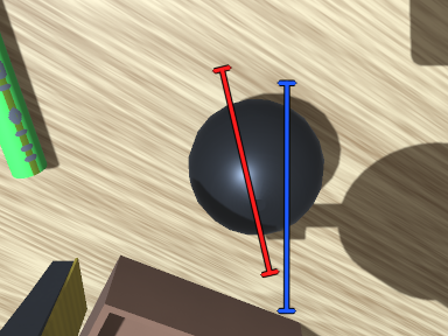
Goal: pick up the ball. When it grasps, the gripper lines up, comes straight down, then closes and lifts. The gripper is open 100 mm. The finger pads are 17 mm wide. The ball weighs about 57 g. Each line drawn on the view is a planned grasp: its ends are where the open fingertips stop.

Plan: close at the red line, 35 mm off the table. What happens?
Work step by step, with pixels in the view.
Open fingertips: [221, 69] and [269, 273]
Way in: clear.
The fingers overlap it by 22 mm from their tips.
Width at the pads: 54 mm
Once gripped, the pads press on it about 10° from head-on.
Weight: about 57 g
Center of mass: [255, 166], 4 mm horizontally from the middle of where it's gripped
The pads can hold that.
Answer: It's held firmly, and lifts cleanly.
